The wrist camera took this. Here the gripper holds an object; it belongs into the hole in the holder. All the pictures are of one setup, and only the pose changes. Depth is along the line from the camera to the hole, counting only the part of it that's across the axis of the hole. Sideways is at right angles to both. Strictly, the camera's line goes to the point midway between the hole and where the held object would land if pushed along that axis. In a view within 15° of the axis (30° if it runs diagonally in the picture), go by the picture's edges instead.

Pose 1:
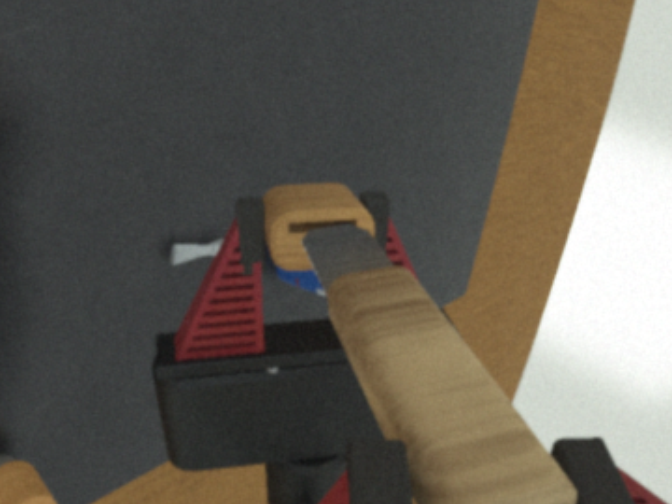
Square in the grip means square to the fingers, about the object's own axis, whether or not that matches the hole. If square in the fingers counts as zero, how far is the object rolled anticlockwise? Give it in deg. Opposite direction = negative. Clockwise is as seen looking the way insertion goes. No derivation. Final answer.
6
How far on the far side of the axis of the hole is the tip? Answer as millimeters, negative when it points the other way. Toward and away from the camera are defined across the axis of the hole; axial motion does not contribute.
-2.7
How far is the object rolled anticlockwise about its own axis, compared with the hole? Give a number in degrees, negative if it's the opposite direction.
6
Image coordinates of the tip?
[329, 227]
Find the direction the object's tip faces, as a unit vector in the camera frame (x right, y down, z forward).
[-0.27, -0.47, 0.84]

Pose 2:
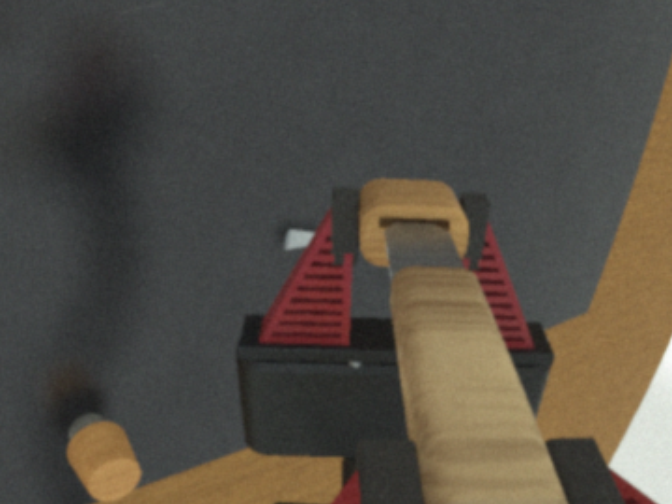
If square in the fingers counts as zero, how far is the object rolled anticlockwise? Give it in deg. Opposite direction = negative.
0
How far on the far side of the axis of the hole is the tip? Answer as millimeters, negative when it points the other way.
0.0
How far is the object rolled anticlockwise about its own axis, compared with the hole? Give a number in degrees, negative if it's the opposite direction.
0
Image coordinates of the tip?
[414, 224]
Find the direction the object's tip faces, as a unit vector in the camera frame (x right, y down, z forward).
[-0.03, -0.49, 0.87]

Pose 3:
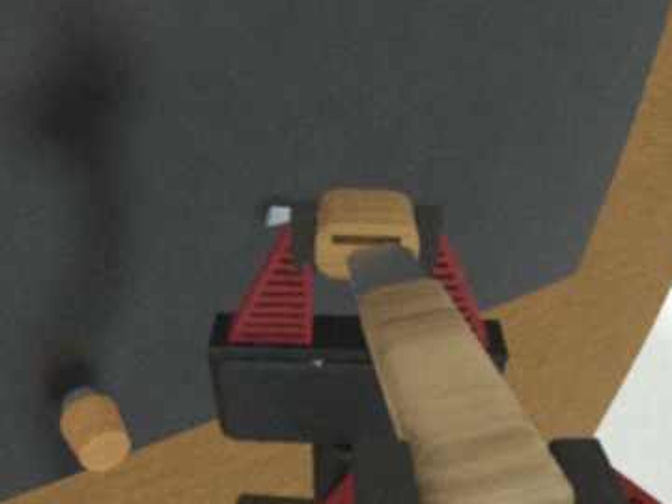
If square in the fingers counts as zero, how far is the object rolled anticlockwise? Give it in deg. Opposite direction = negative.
11
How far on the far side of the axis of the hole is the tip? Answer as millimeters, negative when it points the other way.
-2.2
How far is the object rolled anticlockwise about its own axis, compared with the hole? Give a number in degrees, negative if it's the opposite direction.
10
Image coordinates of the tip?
[373, 246]
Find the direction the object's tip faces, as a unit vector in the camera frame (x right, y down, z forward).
[-0.15, -0.43, 0.89]

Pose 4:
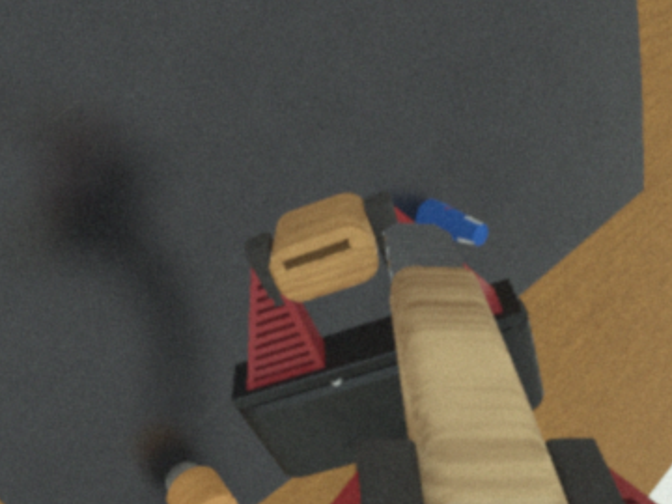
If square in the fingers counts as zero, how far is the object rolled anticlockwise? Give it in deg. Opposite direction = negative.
0
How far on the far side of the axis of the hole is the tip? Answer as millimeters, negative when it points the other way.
-8.0
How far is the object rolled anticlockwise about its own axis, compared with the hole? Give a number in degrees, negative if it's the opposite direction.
-22
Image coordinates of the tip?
[414, 224]
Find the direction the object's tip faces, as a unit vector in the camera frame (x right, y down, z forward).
[-0.03, -0.49, 0.87]

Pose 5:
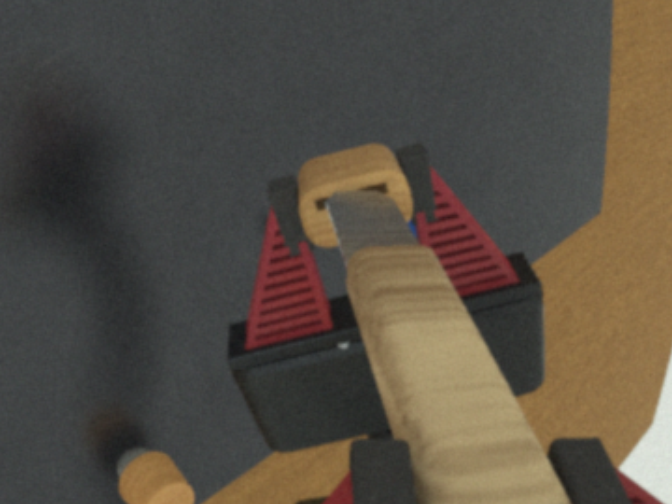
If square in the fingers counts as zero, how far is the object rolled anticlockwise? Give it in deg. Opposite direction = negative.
0
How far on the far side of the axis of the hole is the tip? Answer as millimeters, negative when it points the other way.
-1.8
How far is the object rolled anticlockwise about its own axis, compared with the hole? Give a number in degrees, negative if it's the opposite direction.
-15
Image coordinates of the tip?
[355, 191]
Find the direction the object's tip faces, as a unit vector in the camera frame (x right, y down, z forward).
[-0.19, -0.57, 0.80]

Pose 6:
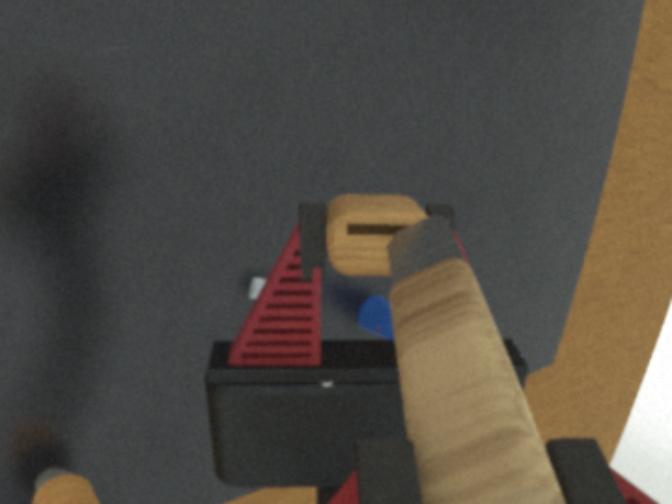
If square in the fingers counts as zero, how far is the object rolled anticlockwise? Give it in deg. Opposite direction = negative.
29
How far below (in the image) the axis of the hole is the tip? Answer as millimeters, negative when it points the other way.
-2.2
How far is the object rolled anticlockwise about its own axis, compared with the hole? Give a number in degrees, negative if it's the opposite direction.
29
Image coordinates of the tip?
[414, 224]
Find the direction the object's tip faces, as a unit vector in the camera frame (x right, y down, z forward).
[-0.03, -0.49, 0.87]

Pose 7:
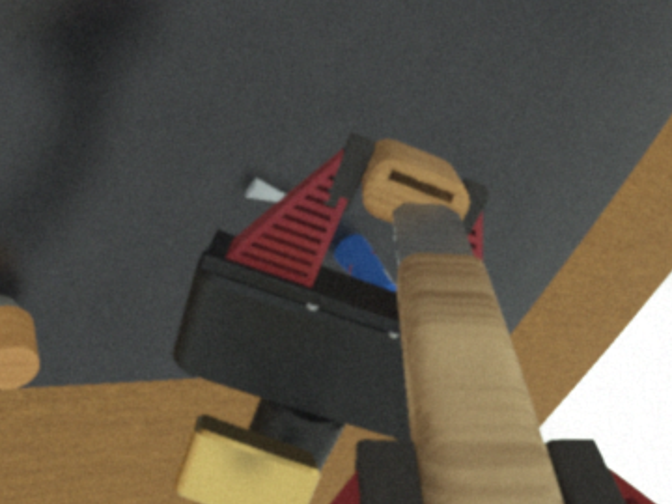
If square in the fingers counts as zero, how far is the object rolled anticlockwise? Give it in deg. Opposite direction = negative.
0
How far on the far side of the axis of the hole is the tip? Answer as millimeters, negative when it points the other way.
1.7
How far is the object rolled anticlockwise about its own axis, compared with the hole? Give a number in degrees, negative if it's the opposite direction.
20
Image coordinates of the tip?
[423, 204]
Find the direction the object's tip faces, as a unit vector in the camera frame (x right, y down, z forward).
[-0.01, -0.54, 0.84]

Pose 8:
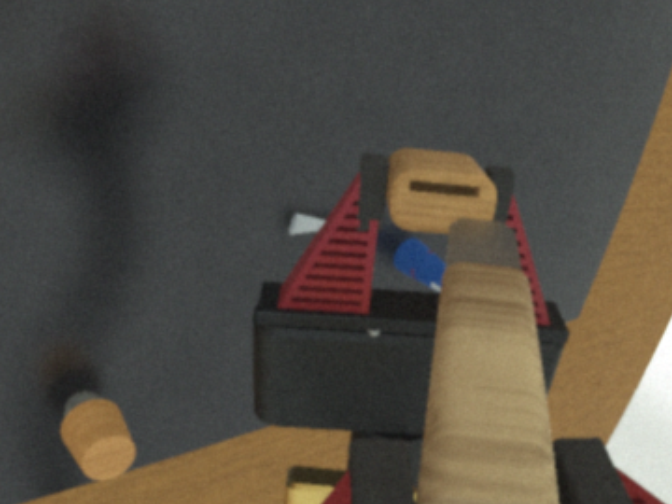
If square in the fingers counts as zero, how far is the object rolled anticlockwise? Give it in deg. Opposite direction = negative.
0
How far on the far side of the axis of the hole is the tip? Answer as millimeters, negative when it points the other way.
12.4
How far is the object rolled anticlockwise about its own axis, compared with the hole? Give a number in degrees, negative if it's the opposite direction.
3
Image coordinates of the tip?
[482, 220]
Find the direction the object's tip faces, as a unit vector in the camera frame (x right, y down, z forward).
[0.15, -0.50, 0.85]
